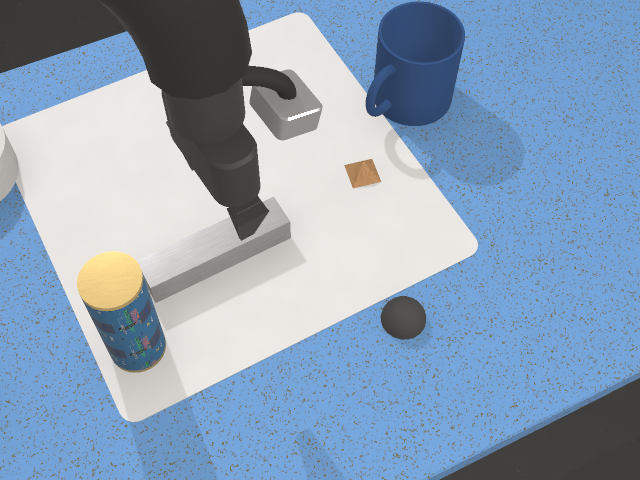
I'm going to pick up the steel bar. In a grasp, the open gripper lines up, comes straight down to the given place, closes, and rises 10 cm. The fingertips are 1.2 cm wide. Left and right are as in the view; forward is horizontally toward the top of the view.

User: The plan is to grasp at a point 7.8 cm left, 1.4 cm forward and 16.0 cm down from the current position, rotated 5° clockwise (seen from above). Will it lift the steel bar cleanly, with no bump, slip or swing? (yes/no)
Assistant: no
